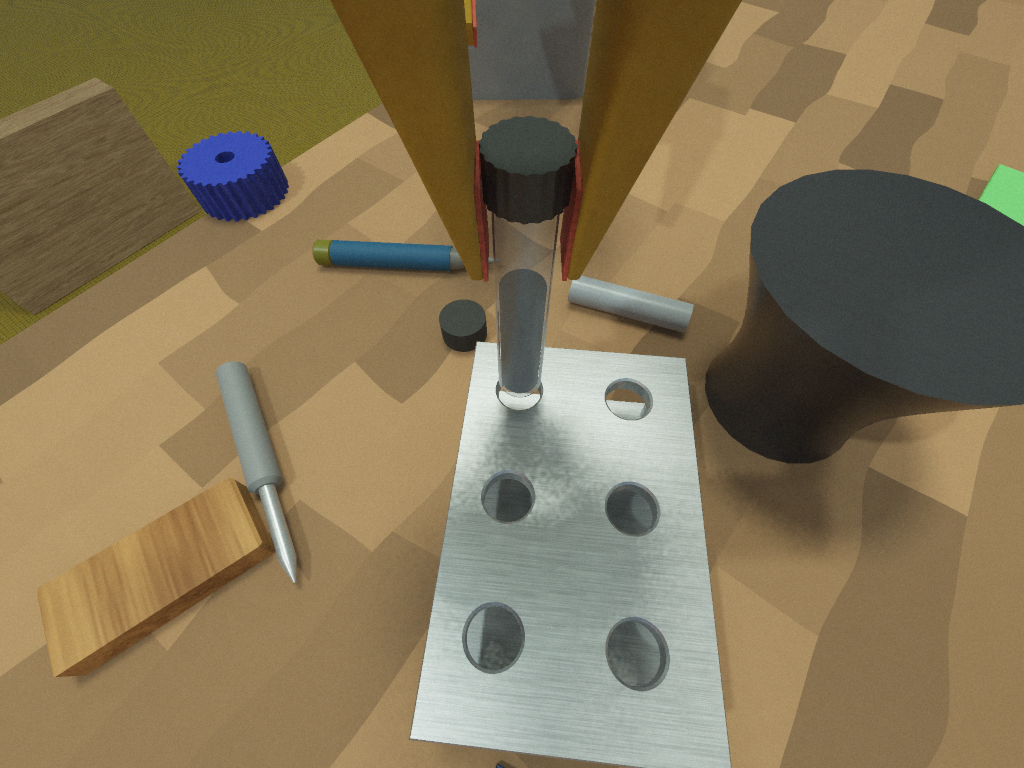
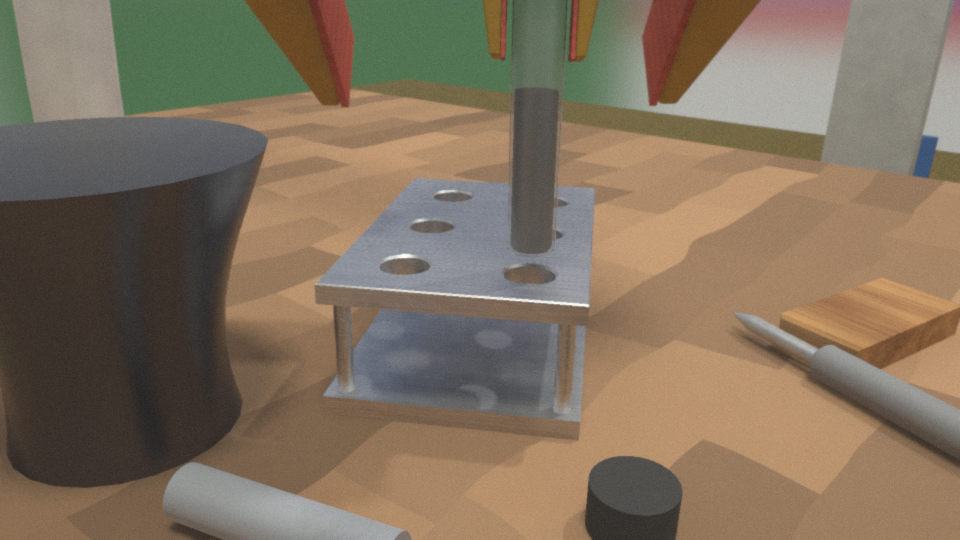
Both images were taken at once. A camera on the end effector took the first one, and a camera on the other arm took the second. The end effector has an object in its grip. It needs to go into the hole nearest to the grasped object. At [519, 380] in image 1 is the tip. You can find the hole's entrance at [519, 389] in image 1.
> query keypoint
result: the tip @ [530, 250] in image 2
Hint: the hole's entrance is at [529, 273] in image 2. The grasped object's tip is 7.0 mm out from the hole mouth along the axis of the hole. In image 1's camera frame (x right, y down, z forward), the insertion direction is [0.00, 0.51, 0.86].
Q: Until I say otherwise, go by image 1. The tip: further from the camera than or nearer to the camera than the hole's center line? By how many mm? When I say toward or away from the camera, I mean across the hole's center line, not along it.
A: Nearer, 0.5 mm
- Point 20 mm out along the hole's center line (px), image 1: [520, 357]
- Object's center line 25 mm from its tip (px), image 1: [521, 335]
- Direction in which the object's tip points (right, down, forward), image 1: [-0.01, 0.50, 0.86]
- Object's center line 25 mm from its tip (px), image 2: [534, 164]
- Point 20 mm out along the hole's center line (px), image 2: [532, 207]
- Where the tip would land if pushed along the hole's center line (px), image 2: [529, 272]
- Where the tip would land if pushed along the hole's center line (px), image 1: [519, 390]

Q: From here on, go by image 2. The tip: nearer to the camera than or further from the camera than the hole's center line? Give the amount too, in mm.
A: Further, 0.5 mm
